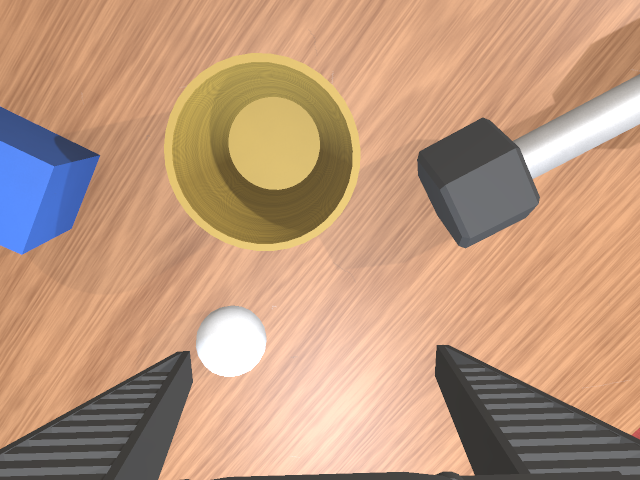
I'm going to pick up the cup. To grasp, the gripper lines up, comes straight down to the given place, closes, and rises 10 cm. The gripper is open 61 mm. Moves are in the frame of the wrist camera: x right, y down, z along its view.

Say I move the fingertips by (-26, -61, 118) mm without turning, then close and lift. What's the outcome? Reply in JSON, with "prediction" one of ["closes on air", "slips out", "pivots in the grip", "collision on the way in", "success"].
{"prediction": "collision on the way in"}

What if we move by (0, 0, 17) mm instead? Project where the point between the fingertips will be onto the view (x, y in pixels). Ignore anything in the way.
(314, 347)

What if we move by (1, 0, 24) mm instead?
(317, 342)

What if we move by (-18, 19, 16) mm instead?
(252, 416)

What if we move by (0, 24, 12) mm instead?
(313, 438)

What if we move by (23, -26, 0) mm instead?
(404, 257)

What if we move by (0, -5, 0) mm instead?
(314, 341)

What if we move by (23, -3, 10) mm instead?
(400, 340)
